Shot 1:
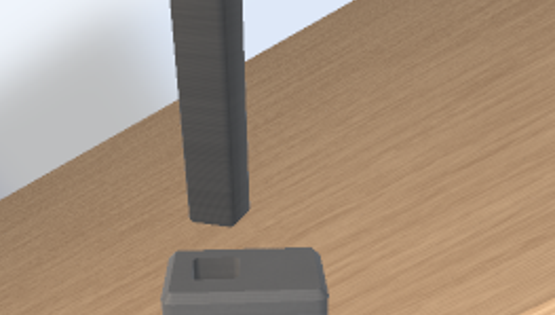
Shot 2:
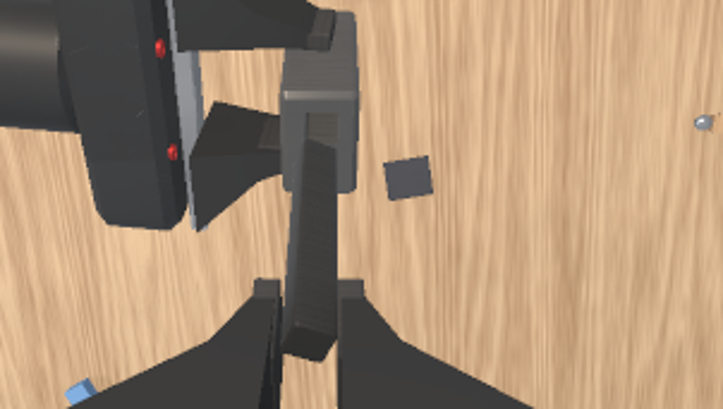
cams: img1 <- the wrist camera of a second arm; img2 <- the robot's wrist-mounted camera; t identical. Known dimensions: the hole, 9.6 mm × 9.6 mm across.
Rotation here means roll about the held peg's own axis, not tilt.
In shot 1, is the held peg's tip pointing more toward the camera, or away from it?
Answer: Away
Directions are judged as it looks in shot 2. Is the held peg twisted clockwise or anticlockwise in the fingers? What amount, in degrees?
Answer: Clockwise, 22°
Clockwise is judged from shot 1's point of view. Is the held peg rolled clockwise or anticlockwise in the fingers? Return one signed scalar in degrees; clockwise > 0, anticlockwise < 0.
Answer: 22
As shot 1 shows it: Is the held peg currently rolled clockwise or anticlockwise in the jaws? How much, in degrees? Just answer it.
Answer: Clockwise, 22°
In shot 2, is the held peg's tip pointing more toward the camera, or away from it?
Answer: Away
